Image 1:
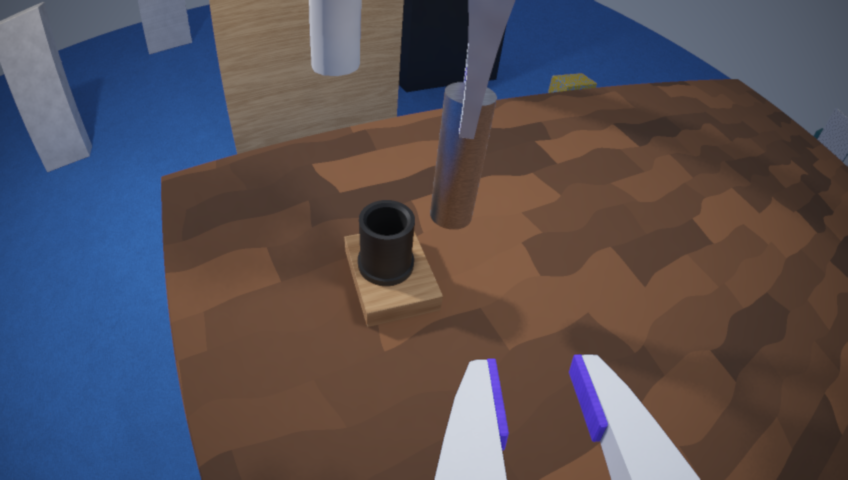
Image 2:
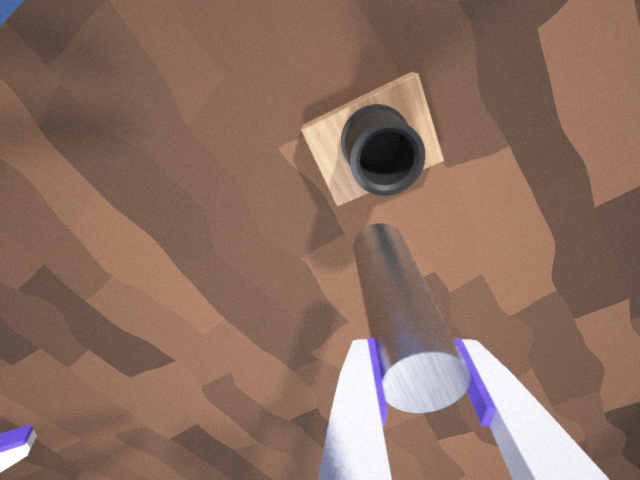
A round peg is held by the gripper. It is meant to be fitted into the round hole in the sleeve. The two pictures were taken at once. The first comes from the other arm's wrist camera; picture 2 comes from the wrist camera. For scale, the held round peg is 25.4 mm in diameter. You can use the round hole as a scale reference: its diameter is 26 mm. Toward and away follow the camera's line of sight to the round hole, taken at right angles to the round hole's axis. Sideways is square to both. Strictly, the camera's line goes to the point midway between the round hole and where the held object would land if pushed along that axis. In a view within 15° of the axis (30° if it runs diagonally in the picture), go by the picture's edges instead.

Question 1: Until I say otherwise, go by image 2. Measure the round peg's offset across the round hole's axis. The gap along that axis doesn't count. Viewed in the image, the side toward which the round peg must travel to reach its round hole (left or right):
Right
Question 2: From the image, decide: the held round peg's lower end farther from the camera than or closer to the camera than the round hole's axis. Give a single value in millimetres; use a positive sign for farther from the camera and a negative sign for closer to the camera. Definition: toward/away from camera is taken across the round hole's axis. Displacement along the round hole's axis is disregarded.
34
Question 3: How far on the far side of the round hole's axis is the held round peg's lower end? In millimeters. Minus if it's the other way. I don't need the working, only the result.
34
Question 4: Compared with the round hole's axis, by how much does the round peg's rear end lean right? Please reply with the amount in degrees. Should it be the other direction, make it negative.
1
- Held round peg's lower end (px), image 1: [451, 214]
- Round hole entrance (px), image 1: [386, 218]
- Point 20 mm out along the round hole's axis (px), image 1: [387, 194]
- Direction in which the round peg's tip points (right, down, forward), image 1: [-0.08, 0.69, 0.72]
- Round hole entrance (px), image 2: [387, 160]
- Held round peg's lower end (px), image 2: [378, 246]
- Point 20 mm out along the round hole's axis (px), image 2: [395, 173]
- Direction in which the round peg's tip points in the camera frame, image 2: [-0.02, -0.47, 0.88]
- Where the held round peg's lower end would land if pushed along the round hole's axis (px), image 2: [374, 233]
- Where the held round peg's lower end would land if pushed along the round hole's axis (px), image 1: [448, 230]
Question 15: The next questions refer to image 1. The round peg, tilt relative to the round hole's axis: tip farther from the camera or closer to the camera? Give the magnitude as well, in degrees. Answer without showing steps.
Closer, 1°
